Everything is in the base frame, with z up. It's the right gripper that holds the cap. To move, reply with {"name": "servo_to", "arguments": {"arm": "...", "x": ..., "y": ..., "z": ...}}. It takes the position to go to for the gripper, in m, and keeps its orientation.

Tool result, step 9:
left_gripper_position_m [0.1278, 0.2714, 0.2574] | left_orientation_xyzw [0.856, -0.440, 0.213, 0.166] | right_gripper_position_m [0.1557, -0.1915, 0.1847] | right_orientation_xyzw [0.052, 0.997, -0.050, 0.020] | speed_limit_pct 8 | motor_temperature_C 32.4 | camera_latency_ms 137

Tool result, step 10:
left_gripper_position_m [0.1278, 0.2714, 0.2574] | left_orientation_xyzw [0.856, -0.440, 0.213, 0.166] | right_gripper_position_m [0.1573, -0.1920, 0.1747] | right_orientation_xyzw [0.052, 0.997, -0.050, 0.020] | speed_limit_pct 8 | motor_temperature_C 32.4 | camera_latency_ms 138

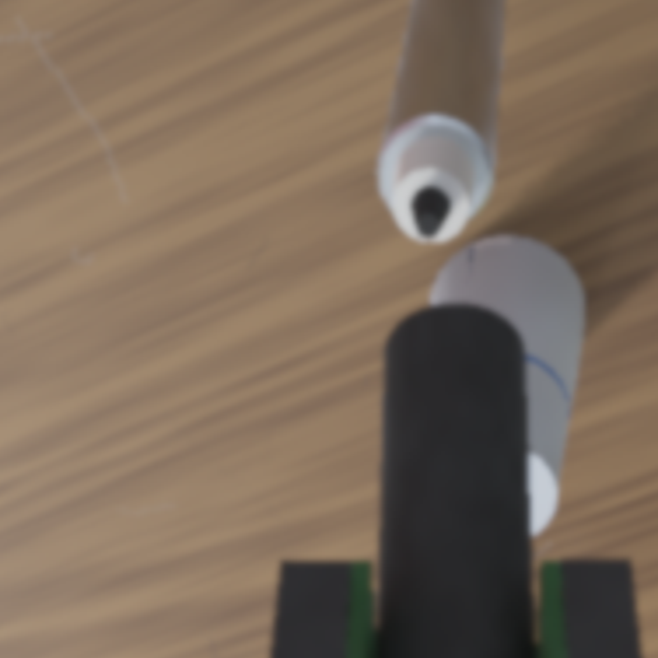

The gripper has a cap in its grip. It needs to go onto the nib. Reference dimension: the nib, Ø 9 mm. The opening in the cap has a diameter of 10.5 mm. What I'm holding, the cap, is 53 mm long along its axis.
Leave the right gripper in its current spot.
{"name": "servo_to", "arguments": {"arm": "right", "x": 0.1573, "y": -0.1920, "z": 0.1747}}

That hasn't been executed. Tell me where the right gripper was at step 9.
[0.1557, -0.1915, 0.1847]

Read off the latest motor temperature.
32.4 C
